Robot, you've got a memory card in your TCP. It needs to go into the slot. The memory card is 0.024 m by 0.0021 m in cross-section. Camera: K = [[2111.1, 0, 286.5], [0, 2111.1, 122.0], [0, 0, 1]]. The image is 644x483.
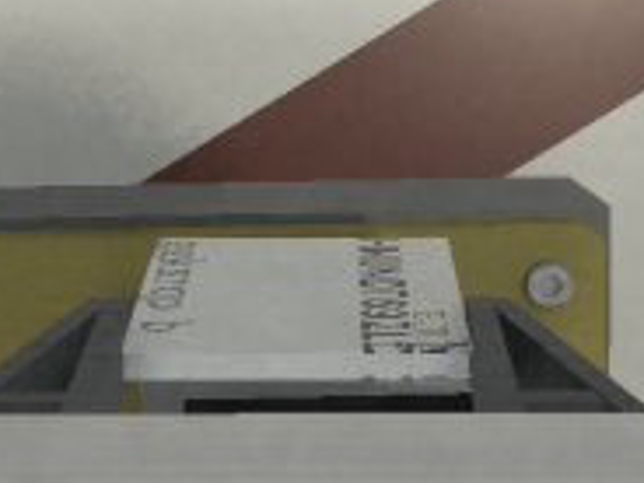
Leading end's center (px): (302, 249)
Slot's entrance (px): (331, 414)
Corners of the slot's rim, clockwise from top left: (184, 399), (477, 392), (477, 428), (184, 436)
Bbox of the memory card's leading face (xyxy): [158, 237, 446, 262]
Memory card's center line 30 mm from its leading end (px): (297, 356)
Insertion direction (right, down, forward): [-0.06, -0.12, 0.99]
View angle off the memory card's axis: 14 degrees
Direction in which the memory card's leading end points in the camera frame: [0.02, -0.19, 0.98]
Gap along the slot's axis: 0.0023 m
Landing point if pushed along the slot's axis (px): (300, 245)
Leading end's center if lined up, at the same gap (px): (334, 421)
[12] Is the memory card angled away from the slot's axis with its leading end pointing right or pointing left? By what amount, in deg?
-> Right, 5 degrees
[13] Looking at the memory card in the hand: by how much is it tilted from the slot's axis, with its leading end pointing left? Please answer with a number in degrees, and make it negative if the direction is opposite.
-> -5
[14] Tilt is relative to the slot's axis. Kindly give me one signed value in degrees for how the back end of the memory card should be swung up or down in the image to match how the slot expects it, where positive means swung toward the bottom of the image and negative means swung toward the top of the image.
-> -4°
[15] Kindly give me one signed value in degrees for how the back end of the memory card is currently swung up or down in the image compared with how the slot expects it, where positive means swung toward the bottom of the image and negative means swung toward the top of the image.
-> +4°
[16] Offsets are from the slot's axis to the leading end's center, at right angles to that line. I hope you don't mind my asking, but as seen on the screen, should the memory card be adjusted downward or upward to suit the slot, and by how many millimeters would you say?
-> Downward, 14.6 mm
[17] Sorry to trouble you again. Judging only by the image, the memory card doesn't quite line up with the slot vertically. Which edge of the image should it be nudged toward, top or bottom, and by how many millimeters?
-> Bottom, 14.6 mm
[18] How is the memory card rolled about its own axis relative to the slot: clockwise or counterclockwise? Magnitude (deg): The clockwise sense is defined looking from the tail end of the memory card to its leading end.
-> 0 degrees
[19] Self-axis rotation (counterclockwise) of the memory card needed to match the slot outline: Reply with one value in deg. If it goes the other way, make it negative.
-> 0
